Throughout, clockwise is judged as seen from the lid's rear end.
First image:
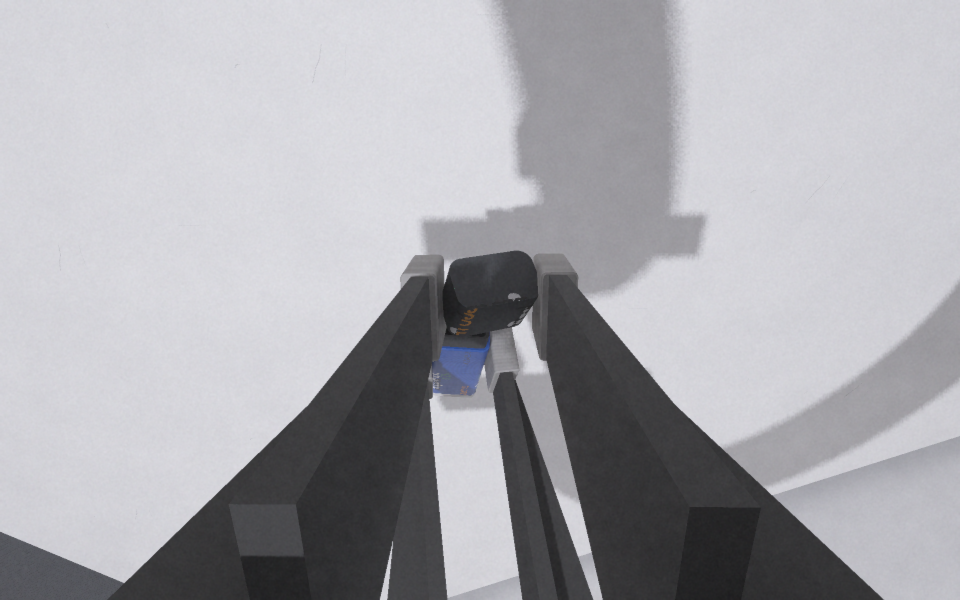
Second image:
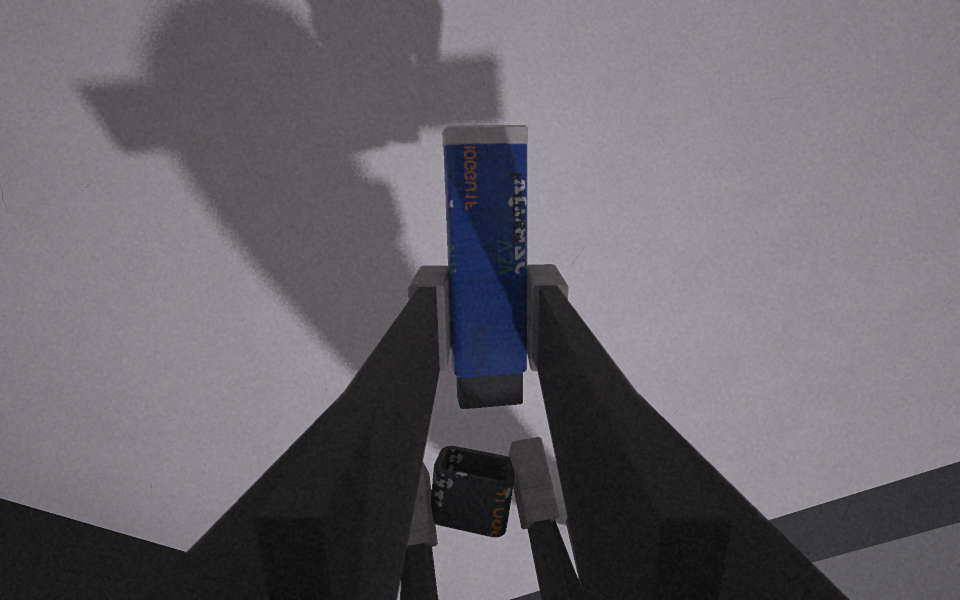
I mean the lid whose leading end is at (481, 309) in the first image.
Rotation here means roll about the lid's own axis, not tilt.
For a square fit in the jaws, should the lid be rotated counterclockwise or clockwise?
Clockwise
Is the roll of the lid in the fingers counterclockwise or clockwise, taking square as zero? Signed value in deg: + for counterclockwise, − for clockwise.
17
